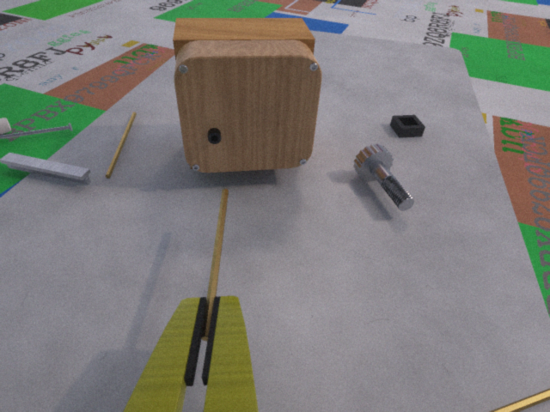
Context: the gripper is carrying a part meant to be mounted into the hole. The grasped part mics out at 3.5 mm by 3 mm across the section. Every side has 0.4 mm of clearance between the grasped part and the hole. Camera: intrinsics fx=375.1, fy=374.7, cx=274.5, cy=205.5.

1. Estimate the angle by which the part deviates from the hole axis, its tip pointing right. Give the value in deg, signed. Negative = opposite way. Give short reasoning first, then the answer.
Tip at [225, 190]
50 mm back along its center line: [215, 267]
If it were straight, that would be at [231, 270]
The difference has a component of 15.8 px left
At about 2.52 px/mm, that's 15.8 / 2.52 = 6.3 mm
Its back end leans asin(6.3 / 50) = 7° that way, so its tip points right
So: 7
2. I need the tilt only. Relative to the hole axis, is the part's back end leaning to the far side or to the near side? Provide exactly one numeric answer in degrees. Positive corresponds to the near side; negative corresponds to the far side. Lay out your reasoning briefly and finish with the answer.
Tip at [225, 190]
50 mm back along its center line: [215, 267]
If it were straight, that would be at [231, 270]
The difference has a component of 3.7 px to the near side
At about 1.56 px/mm, that's 3.7 / 1.56 = 2.4 mm
Its back end leans asin(2.4 / 50) = 3° that way, so its tip points to the far side
So: 3
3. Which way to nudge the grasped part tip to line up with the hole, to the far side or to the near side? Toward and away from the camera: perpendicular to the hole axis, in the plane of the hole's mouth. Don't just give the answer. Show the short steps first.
Tip at [225, 190], hole at [214, 138]
Gap along the axis ≈ 33.8 mm
Pushed straight in, it lands at [222, 152]
Its miss has a component of 14.3 px to the far side
Scale that way ≈ 1.52 px/mm
Offset = 14.3 / 1.52 = 9.4 mm
So: near side
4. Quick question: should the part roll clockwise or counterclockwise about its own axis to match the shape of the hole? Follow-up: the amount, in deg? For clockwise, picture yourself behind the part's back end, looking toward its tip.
Can't tell exactly from this view: somewhere between 43 deg clockwise and 1 deg counterclockwise. A closer look or another angle would help.
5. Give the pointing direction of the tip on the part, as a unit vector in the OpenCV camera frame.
[-0.02, -0.64, 0.77]
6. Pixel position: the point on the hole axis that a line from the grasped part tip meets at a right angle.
[216, 176]
